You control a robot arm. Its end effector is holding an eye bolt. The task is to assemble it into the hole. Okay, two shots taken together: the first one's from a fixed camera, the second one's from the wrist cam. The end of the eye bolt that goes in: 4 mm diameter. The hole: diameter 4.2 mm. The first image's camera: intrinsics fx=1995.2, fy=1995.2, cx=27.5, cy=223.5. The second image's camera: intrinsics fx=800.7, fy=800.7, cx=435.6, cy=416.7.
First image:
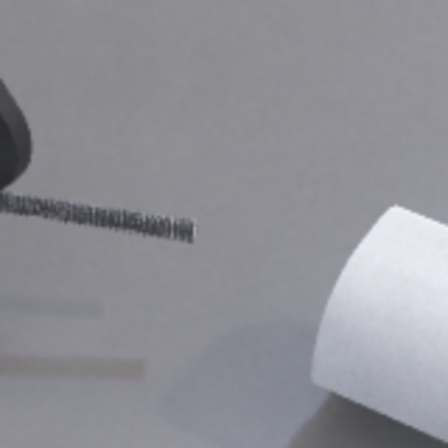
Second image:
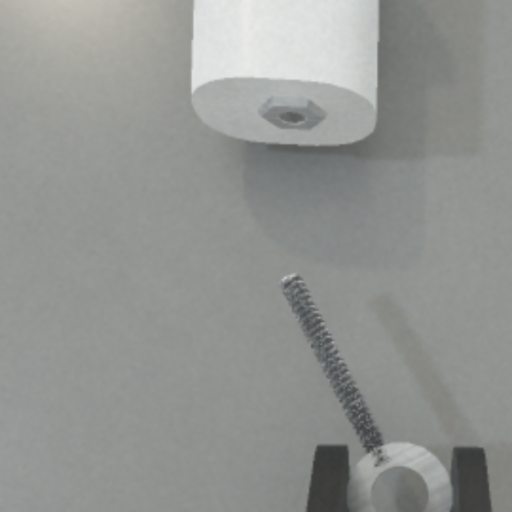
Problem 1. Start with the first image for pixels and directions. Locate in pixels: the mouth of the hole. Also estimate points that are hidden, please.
(347, 287)
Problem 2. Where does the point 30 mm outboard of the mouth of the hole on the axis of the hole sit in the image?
(170, 212)
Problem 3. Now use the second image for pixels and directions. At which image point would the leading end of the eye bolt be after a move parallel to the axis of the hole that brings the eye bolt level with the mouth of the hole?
(293, 122)
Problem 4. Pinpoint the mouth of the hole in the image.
(292, 118)
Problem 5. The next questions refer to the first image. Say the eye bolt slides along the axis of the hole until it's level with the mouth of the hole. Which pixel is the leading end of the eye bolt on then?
(345, 296)
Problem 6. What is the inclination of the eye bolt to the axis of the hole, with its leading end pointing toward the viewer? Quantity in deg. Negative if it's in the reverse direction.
-25
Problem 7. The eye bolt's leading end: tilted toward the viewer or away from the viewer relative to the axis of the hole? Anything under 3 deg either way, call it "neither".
away
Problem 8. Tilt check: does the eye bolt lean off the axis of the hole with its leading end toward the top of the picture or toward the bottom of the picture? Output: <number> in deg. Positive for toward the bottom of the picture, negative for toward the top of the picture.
-14
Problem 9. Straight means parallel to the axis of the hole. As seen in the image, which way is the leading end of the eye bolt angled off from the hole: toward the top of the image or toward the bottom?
top
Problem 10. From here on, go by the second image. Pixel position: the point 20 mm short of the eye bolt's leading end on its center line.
(345, 389)
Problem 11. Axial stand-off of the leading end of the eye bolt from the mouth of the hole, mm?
25.4 mm
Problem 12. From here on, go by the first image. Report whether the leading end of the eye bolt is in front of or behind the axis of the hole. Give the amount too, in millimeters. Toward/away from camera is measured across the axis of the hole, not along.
1.2 mm behind
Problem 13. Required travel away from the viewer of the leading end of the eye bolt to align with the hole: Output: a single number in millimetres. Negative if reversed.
-1.2
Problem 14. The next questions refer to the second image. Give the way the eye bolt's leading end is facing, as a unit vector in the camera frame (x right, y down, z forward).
[-0.46, -0.88, 0.09]
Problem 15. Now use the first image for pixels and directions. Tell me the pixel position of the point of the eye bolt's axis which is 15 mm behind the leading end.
(98, 217)
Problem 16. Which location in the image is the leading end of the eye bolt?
(195, 232)
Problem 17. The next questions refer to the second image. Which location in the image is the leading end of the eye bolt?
(289, 278)
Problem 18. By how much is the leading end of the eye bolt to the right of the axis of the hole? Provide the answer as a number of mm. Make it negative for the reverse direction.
+0.2
